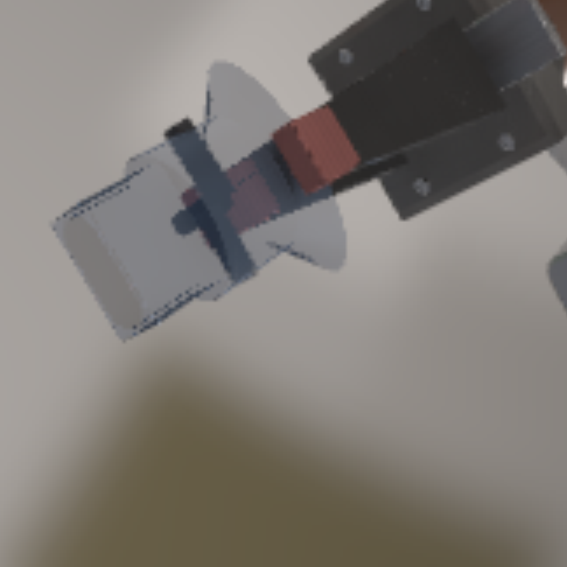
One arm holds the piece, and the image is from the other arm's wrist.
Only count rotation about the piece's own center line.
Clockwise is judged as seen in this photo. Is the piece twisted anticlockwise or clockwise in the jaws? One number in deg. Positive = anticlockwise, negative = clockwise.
-1
